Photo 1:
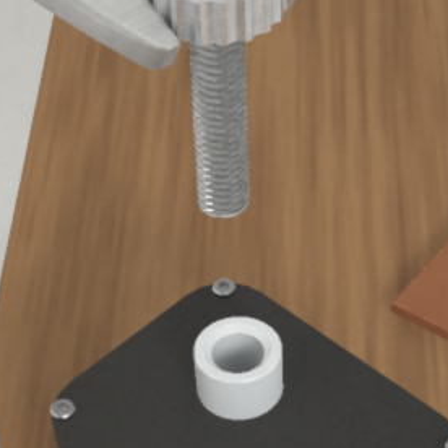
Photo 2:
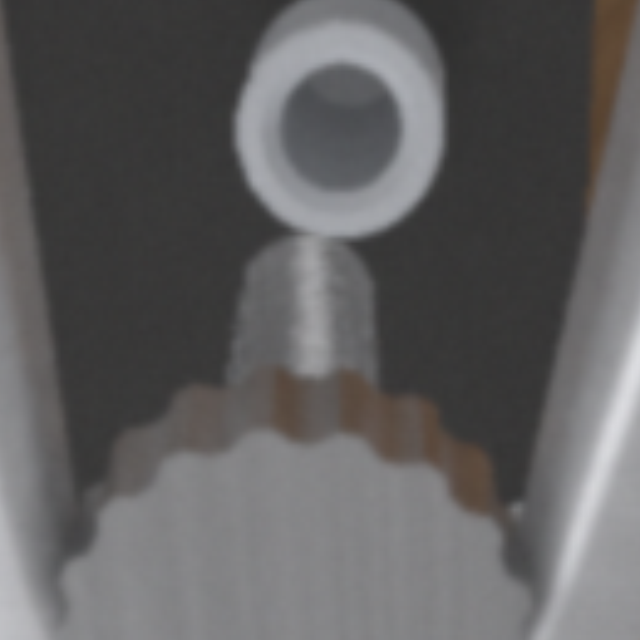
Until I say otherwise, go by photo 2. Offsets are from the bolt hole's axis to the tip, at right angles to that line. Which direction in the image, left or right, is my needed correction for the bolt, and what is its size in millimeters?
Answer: Right, 0.8 mm
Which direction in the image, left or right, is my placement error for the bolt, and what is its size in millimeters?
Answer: Left, 0.8 mm
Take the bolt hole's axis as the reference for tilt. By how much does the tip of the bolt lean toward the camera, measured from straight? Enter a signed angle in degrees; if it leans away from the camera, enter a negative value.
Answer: -2°
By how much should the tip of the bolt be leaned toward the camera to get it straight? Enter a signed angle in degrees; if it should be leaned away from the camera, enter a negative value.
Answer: 2°
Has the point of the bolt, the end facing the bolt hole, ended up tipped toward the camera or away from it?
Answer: Away from it
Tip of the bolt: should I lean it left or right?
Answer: Right.
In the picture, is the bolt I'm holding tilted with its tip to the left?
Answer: Yes
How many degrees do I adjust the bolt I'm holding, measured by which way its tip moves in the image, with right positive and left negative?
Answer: 2°
